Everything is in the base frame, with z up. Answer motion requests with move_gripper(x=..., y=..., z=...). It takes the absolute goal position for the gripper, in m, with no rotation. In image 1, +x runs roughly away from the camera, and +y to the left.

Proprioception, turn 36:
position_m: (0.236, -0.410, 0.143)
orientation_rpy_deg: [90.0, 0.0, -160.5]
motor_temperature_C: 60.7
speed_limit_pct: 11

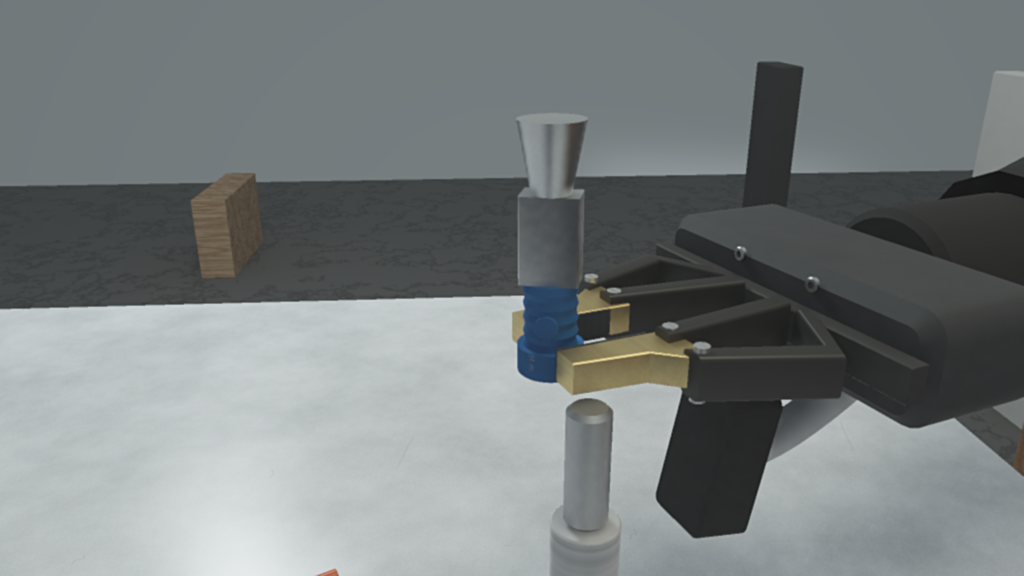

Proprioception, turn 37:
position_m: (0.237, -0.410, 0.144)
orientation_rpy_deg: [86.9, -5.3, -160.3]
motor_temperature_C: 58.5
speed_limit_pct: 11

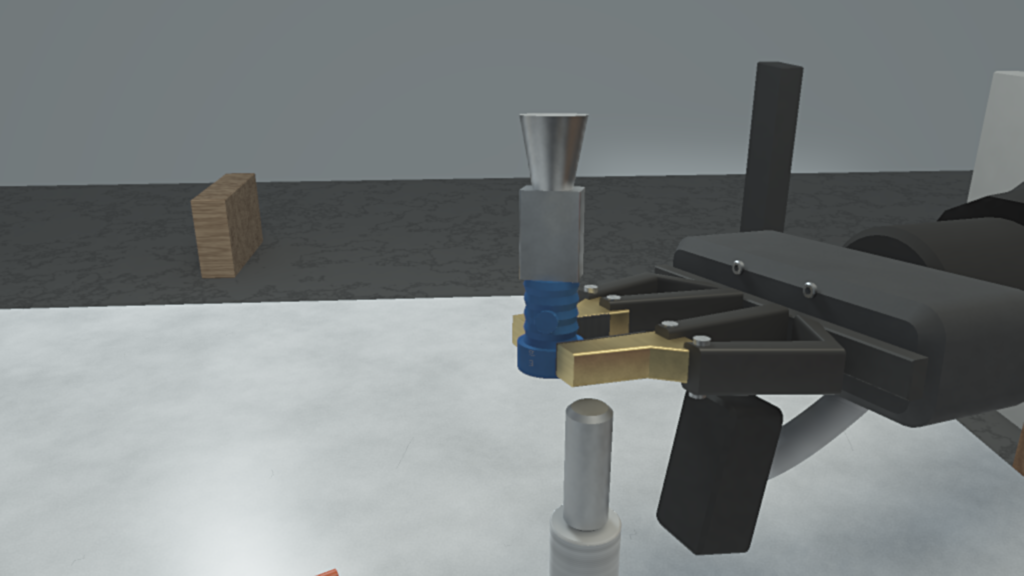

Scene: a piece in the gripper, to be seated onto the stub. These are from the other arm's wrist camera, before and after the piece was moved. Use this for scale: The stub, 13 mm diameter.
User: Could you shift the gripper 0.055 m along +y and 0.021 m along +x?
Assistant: move_gripper(x=0.258, y=-0.355, z=0.144)
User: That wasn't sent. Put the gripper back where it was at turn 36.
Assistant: move_gripper(x=0.236, y=-0.410, z=0.143)
